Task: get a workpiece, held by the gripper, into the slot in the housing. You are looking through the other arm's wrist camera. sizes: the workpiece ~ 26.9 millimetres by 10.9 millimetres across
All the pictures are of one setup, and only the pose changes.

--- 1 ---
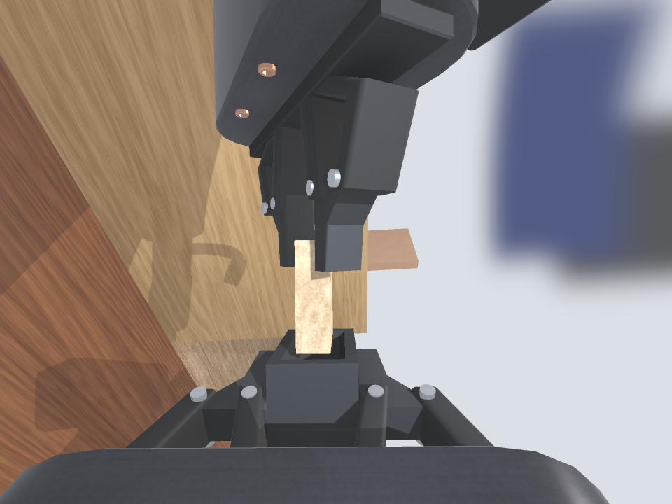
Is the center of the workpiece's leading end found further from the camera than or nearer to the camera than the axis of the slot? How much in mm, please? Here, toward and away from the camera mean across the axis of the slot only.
0.1 mm further
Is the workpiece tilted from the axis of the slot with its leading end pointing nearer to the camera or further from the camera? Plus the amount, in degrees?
0 degrees
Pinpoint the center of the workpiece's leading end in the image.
(316, 342)
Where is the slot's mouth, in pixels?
(317, 343)

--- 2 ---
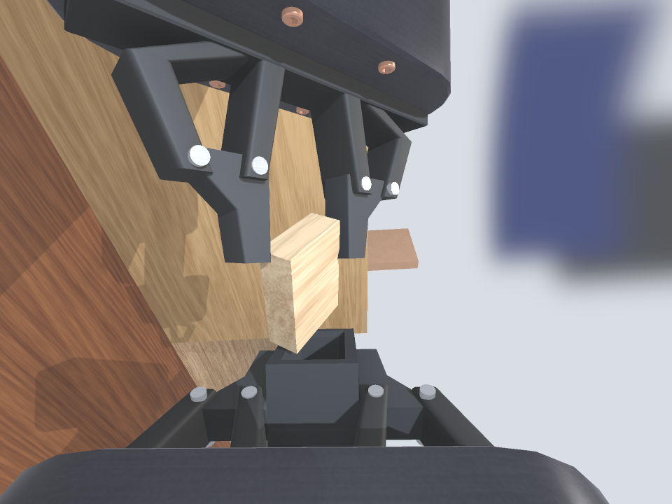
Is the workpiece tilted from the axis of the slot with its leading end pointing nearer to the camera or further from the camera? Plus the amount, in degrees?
32 degrees further
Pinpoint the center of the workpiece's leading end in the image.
(305, 322)
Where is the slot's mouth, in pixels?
(317, 343)
